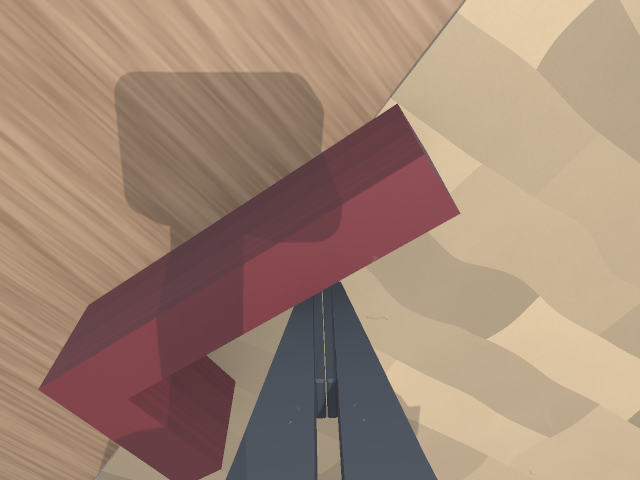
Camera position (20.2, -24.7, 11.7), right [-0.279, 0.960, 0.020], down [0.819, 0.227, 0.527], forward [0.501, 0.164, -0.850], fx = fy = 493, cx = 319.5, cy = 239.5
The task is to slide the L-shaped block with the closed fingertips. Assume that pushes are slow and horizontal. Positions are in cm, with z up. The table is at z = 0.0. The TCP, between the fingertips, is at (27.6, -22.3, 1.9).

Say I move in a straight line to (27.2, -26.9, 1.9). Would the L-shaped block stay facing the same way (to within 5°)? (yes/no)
no

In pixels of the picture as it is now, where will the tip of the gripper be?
(138, 244)

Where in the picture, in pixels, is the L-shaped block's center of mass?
(216, 306)
